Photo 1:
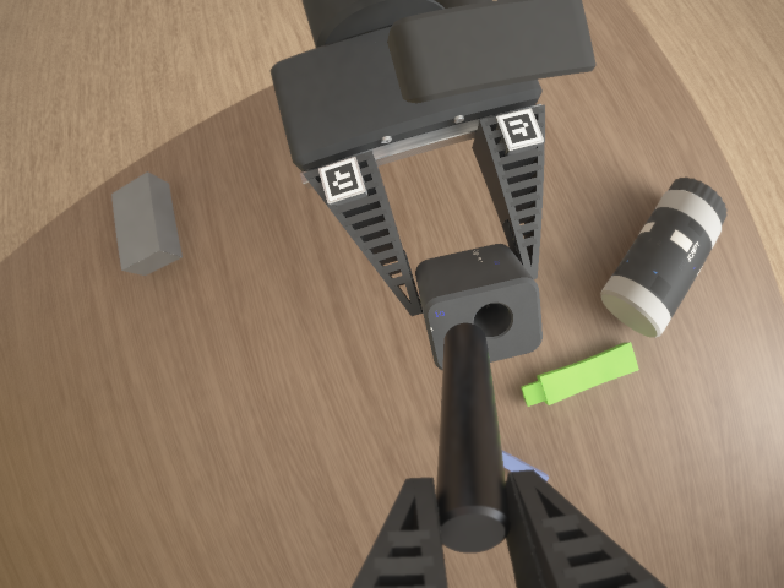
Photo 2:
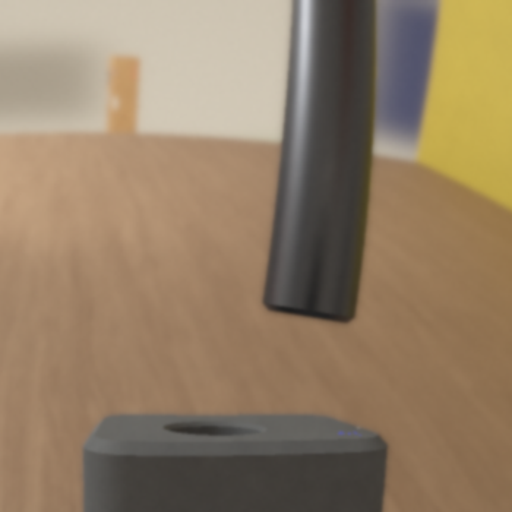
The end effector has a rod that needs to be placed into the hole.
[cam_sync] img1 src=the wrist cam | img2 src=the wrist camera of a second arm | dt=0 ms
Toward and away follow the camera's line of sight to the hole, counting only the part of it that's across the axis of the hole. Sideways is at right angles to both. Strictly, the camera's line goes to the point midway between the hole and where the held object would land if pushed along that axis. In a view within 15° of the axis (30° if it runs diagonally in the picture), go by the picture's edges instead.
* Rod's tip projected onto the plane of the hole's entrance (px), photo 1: (457, 316)
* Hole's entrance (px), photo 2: (214, 427)

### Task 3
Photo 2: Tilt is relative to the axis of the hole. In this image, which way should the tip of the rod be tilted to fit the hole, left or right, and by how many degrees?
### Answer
Right, 9 degrees
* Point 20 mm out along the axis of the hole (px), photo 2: (216, 303)
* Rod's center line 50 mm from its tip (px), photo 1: (469, 430)
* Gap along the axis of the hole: 17.6 mm
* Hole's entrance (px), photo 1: (493, 321)

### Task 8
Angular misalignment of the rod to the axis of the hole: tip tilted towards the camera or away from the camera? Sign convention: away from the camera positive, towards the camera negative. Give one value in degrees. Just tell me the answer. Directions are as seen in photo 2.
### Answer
5

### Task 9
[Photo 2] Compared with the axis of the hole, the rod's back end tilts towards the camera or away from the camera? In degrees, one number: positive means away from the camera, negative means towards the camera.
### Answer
-5
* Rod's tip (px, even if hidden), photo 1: (465, 341)
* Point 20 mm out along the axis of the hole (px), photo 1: (505, 348)
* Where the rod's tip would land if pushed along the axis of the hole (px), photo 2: (305, 431)

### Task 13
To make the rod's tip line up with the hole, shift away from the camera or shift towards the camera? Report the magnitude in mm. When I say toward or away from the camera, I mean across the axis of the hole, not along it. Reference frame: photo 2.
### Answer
Away, 2.5 mm

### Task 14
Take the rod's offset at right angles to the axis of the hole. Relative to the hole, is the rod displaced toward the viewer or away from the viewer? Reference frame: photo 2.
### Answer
Toward the viewer
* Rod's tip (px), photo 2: (307, 317)

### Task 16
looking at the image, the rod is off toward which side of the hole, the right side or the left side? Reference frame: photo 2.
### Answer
the right side

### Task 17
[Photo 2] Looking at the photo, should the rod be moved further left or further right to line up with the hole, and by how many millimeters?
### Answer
Further left, 14.5 mm

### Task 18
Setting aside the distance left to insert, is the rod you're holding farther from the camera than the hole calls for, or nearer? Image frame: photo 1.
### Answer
Nearer
